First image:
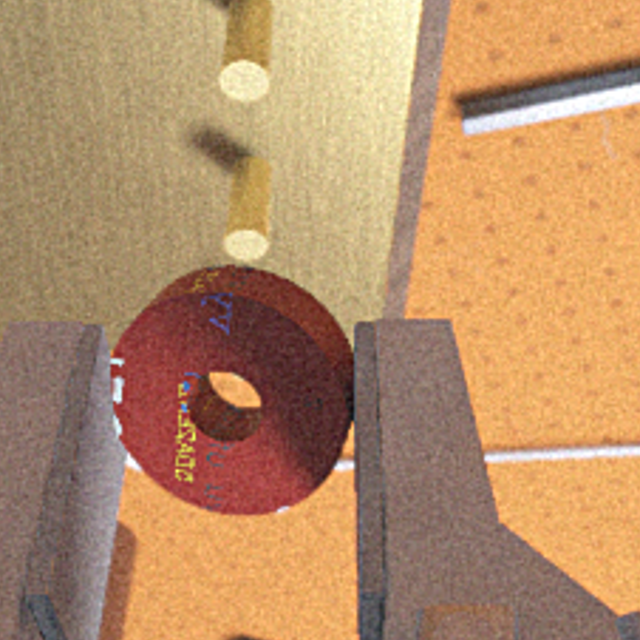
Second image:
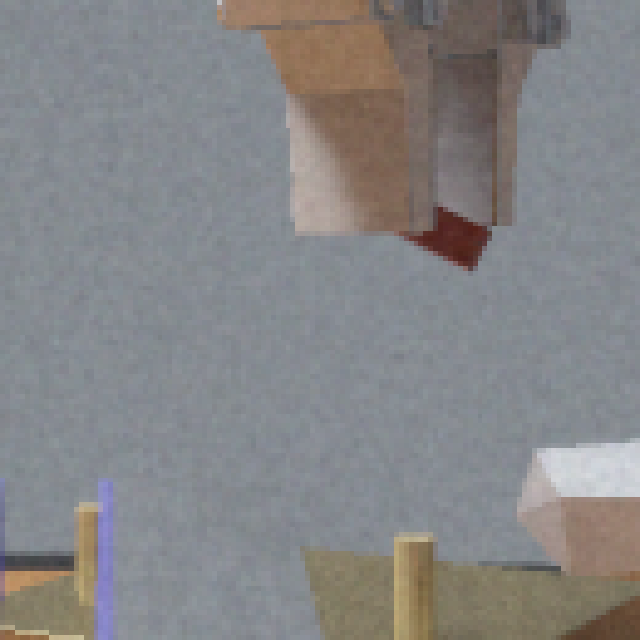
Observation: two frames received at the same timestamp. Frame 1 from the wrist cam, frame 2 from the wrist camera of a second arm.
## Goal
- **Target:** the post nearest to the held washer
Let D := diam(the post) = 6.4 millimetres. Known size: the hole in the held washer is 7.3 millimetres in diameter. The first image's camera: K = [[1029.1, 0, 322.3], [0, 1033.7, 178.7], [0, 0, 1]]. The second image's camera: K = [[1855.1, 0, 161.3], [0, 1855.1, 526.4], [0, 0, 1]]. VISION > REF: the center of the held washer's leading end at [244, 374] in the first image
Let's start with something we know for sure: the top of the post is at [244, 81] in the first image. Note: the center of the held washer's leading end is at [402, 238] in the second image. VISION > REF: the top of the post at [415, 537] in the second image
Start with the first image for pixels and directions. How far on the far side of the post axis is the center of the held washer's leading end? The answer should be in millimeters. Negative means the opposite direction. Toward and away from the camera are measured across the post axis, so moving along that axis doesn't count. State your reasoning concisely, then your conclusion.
The first image: leading end at [244, 374], post at [244, 81]
The second image: leading end at [402, 238], post at [415, 537]
Let g be the gap along the axis, d the offset away from the first image's camera, and s the offset to the right in the first image
s ≈ 2.8 mm
In the first image it looks 28.1 mm out along the axis: 0.61 g + 0.79 d - 0.01 s = 28.1
In the second image it looks 44.3 mm out along the axis: 0.98 g + 0.09 d - 0.16 s = 44.3
Solving: g = 45.6 mm, d = 0.4 mm
Final answer: 0.4
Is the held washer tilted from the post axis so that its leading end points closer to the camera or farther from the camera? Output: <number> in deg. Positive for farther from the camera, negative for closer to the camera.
23
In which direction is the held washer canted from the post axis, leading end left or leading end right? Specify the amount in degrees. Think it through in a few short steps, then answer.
Leading end at [244, 374]
10 mm back along its center line: [212, 427]
If it were straight, that would be at [237, 464]
The difference has a component of 28.6 px left
At about 11.21 px/mm, that's 28.6 / 11.21 = 2.6 mm
Its tail end leans asin(2.6 / 10) = 15° that way, so its leading end points right
Final answer: 15° right
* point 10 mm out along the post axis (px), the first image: [239, 131]
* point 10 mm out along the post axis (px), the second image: [415, 472]
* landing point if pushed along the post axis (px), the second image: [402, 539]
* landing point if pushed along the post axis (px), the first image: [265, 87]
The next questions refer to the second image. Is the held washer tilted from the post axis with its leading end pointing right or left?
left
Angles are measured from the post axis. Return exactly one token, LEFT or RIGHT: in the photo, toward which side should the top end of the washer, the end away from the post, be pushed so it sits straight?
LEFT
